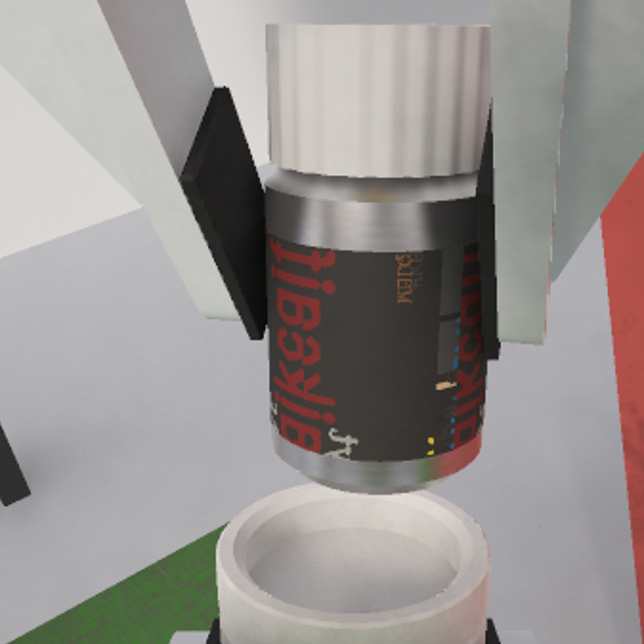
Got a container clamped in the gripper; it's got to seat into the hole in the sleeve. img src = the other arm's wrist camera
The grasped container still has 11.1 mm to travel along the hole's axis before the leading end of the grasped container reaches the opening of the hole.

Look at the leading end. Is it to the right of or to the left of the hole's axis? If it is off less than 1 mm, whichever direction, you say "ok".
right
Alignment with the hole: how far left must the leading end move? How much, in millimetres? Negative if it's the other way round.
2
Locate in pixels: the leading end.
[376, 453]
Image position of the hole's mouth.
[353, 541]
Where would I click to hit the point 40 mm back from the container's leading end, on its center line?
[383, 62]
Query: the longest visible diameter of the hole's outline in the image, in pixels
219 px
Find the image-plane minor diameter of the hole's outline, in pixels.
117 px
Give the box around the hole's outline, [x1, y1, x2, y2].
[243, 490, 462, 606]
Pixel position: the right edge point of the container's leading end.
[461, 454]
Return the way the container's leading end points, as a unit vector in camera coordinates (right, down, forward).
[-0.01, 0.93, 0.38]
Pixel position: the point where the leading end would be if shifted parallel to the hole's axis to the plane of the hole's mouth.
[375, 541]
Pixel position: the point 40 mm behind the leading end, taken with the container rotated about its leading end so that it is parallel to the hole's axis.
[380, 62]
